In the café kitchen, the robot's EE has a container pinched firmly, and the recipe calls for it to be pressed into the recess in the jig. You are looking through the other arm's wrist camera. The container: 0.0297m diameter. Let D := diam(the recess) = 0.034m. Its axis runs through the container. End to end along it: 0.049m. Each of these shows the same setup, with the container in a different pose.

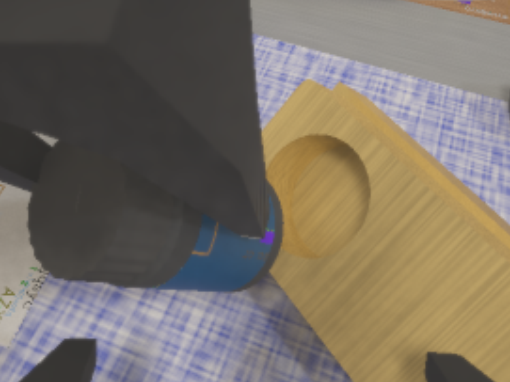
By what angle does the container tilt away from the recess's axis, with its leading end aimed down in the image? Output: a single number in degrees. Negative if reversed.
0

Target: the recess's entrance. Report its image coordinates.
(311, 195)

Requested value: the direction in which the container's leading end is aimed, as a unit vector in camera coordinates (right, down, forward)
[0.64, 0.21, 0.74]

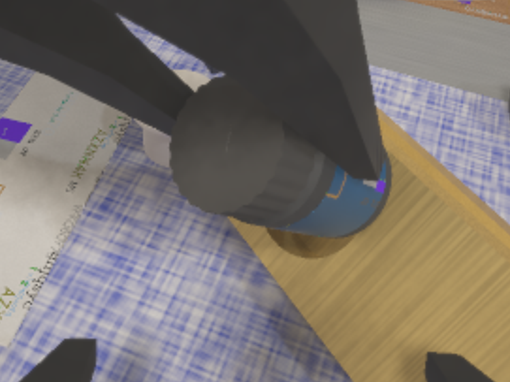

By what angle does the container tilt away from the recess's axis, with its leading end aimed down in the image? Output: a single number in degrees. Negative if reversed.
0

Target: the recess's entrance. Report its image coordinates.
(311, 195)

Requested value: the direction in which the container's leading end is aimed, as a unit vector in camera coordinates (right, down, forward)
[0.62, 0.20, 0.76]

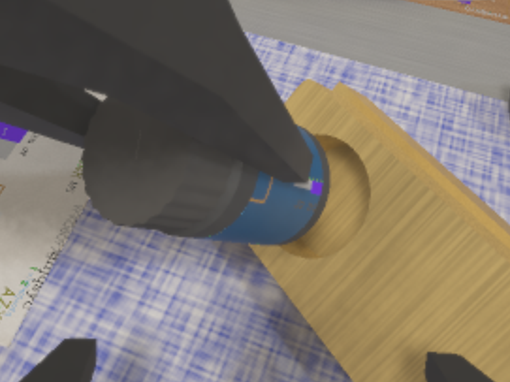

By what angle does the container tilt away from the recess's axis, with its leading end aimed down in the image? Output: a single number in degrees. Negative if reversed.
-1

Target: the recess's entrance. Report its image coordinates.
(311, 195)

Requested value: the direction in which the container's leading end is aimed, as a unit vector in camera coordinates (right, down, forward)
[0.62, 0.19, 0.76]

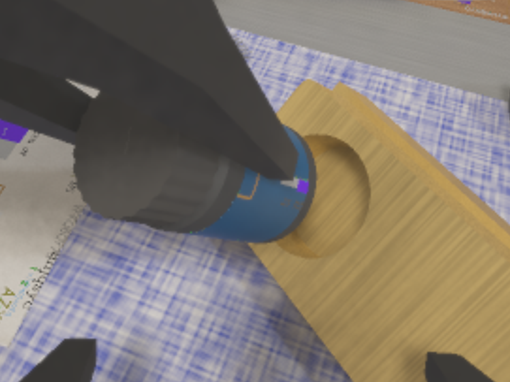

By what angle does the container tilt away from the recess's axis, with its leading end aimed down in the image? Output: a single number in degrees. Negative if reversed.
0

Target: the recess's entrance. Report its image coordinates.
(311, 195)

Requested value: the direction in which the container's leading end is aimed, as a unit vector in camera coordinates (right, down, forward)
[0.62, 0.20, 0.76]

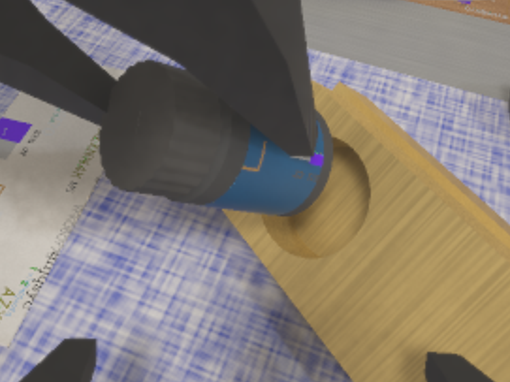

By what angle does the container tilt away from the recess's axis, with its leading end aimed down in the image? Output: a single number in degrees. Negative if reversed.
-4

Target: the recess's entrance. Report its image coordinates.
(311, 195)

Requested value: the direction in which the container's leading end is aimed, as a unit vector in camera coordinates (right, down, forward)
[0.75, 0.17, 0.63]
